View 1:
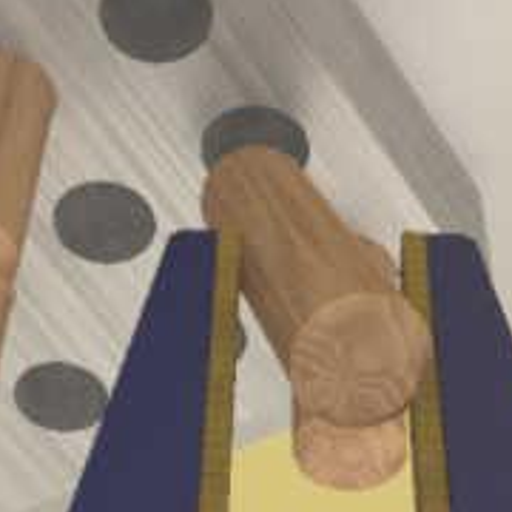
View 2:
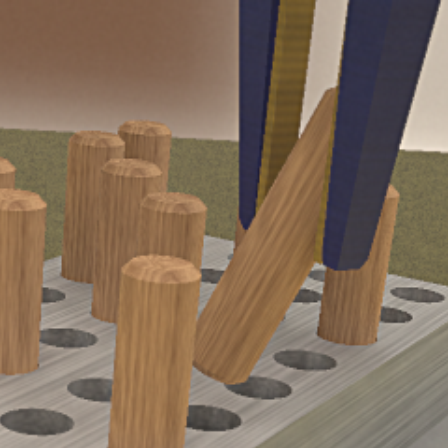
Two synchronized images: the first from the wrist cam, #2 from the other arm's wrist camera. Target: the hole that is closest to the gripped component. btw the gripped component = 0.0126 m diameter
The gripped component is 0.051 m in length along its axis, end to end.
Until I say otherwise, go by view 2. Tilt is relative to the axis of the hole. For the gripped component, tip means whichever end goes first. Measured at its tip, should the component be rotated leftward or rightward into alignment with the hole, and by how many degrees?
Rightward, 23°

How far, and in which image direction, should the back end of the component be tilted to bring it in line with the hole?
23° to the left
